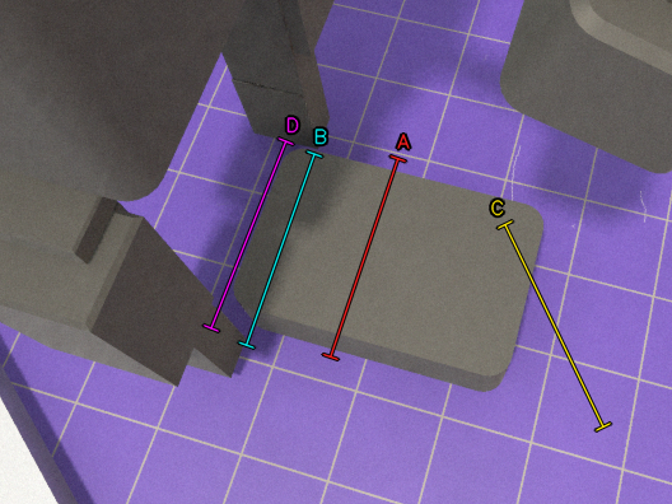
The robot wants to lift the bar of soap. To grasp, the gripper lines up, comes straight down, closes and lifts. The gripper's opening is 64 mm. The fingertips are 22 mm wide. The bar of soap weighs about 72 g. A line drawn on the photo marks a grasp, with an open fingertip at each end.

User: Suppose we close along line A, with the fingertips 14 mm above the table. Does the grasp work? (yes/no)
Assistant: yes
